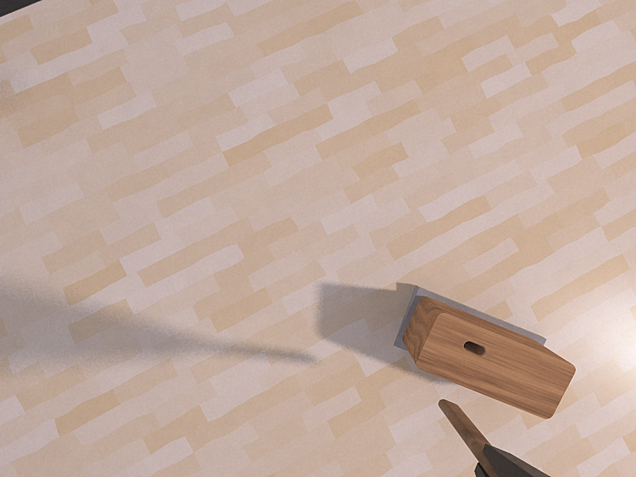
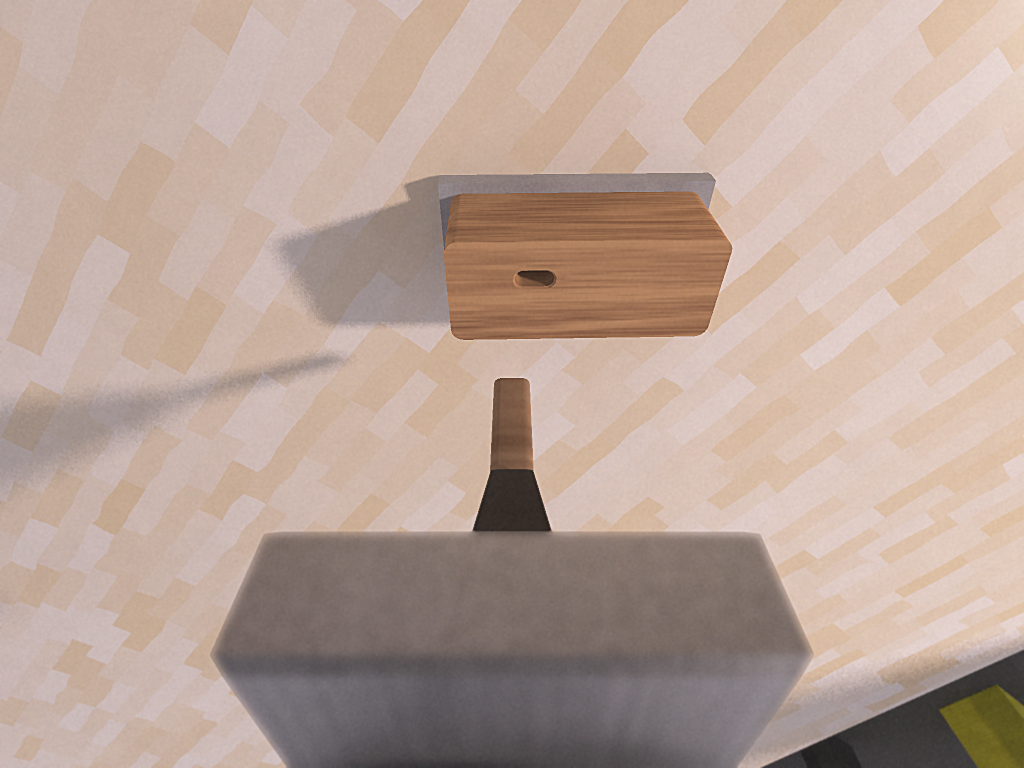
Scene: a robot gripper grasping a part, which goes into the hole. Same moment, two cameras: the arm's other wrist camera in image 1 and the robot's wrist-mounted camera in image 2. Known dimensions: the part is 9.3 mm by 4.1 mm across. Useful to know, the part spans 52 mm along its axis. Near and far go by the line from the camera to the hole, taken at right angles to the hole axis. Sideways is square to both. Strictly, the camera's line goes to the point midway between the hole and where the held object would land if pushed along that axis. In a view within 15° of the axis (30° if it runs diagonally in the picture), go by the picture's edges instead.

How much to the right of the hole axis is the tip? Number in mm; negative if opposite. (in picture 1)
-24
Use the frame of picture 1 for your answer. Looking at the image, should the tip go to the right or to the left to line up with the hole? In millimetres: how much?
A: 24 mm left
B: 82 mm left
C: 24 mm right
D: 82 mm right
C
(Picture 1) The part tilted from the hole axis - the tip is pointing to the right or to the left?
Left
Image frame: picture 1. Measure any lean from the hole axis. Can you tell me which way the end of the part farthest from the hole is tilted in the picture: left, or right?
Right
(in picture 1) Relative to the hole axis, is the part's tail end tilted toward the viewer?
Yes
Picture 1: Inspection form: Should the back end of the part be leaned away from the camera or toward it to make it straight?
The back end should be leaned 4° away from the camera.
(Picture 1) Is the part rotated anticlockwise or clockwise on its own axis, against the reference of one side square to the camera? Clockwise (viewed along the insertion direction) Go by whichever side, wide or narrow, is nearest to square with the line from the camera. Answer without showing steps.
Anticlockwise
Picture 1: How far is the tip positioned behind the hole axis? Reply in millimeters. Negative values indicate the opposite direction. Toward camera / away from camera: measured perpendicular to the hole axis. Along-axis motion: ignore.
7
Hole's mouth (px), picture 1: [474, 348]
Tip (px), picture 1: [448, 405]
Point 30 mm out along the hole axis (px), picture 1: [513, 385]
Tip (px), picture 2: [511, 383]
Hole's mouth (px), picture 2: [534, 279]
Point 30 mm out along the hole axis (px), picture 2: [543, 360]
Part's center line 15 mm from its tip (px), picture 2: [511, 422]
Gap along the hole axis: 10 mm
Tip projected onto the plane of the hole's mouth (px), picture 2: [510, 357]
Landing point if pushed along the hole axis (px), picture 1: [439, 392]
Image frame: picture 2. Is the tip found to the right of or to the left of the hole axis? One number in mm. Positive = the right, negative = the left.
-7
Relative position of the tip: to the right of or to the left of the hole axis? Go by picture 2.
Left
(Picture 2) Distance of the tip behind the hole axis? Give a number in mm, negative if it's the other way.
24
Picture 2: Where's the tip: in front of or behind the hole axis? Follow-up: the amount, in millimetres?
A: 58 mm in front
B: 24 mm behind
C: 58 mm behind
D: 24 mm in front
B
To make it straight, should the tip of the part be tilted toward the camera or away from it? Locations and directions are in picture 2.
The tip should be tilted 6° toward the camera.
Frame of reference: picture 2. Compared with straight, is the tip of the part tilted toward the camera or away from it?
The tip is tilted 6° away from the camera.
